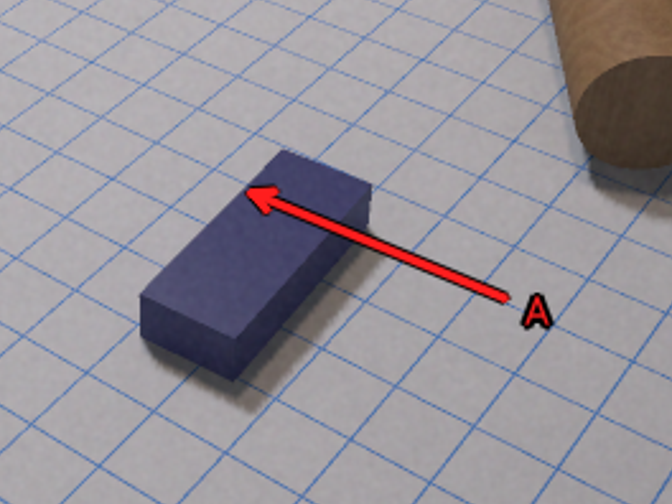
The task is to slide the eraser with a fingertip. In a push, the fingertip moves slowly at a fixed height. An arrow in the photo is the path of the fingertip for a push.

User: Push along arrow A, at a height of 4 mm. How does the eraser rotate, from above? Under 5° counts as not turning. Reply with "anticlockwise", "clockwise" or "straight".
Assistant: anticlockwise
